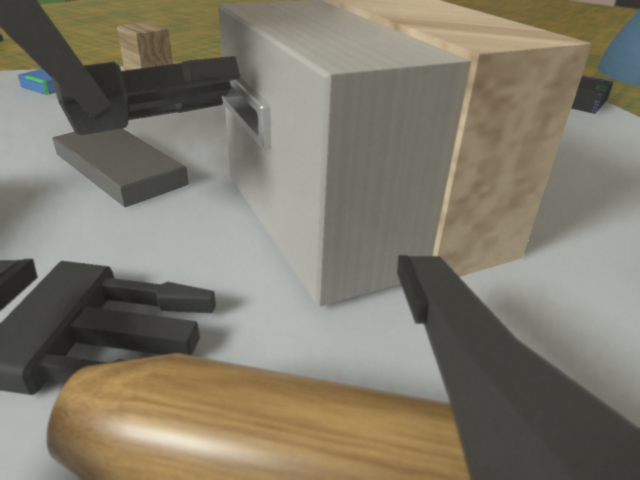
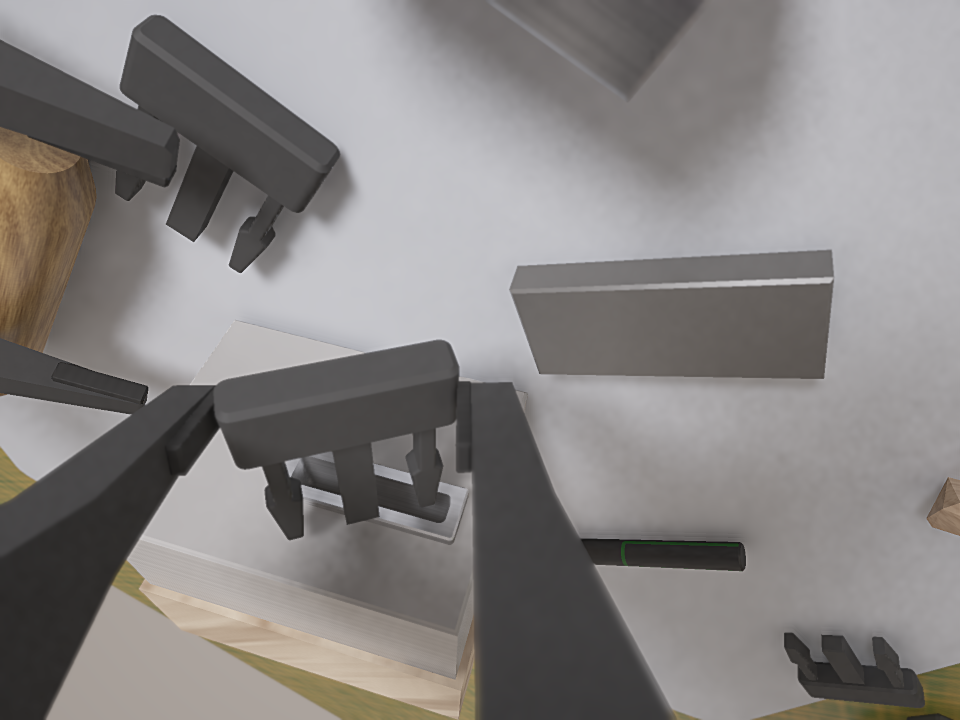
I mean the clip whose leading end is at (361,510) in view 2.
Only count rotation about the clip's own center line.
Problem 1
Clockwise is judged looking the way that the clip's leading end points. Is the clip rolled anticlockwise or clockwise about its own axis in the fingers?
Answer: Anticlockwise
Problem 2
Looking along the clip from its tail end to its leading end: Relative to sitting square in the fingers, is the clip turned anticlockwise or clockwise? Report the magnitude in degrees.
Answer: 16° anticlockwise
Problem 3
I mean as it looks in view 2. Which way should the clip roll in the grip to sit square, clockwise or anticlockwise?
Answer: Clockwise
